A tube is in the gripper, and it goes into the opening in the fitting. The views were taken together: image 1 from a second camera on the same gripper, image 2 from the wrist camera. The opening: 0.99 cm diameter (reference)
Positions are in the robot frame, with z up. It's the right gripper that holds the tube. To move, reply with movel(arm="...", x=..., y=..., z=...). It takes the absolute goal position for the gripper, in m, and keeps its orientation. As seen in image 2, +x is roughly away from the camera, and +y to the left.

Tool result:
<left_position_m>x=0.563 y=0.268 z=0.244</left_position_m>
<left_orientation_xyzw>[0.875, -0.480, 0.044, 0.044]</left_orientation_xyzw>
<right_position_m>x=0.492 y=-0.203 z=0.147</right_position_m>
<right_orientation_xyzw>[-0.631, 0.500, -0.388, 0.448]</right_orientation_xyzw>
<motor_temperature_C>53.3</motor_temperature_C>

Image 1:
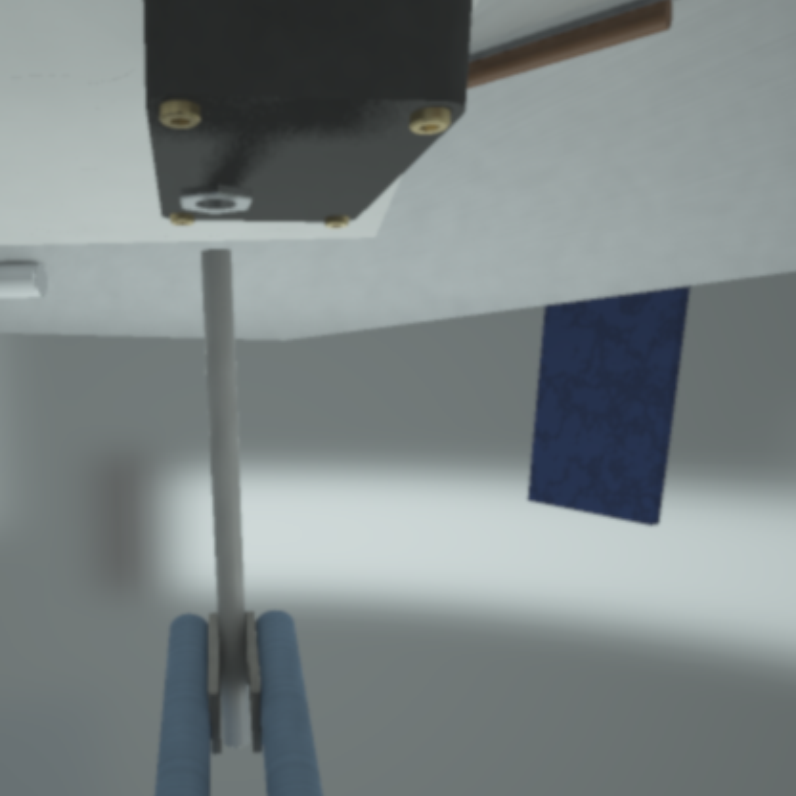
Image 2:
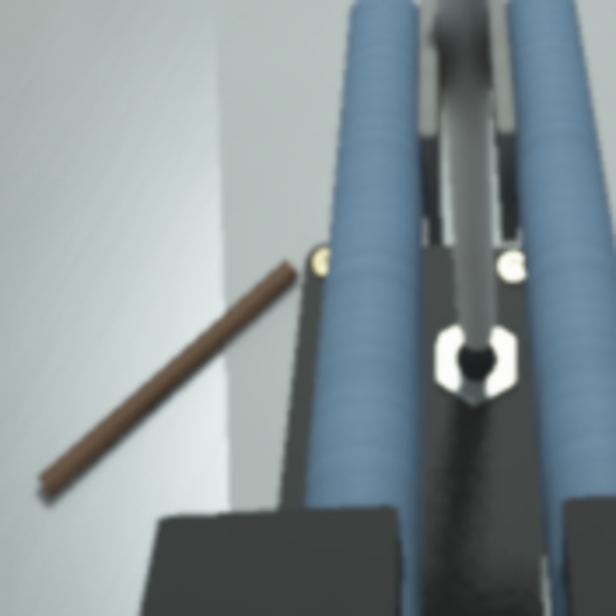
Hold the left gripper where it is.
movel(arm="left", x=0.563, y=0.268, z=0.244)
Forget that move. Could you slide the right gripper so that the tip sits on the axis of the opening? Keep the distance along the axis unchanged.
movel(arm="right", x=0.490, y=-0.203, z=0.147)
